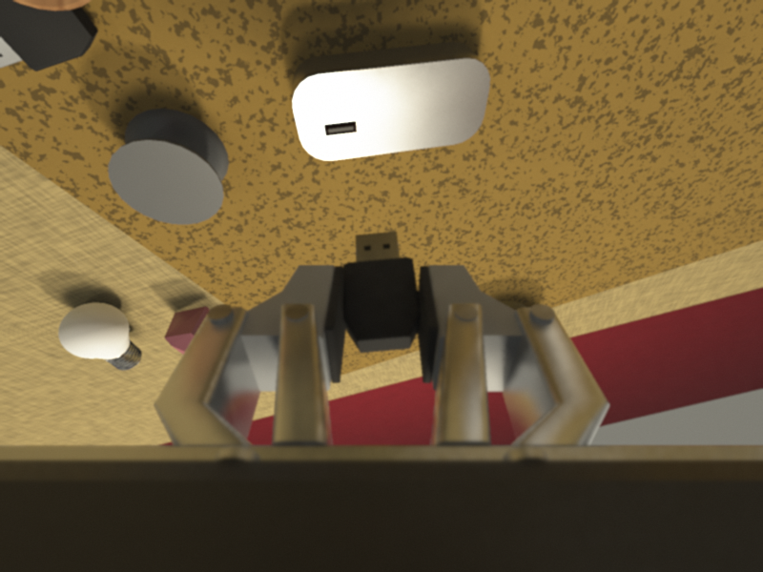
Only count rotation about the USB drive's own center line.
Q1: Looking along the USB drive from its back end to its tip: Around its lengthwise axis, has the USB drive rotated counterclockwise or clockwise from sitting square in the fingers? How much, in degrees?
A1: counterclockwise, 4 degrees
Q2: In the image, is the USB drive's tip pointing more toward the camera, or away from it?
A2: away
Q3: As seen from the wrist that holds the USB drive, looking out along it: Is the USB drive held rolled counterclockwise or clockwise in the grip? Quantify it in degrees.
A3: counterclockwise, 4 degrees
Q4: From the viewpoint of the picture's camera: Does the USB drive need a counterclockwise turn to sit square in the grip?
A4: no
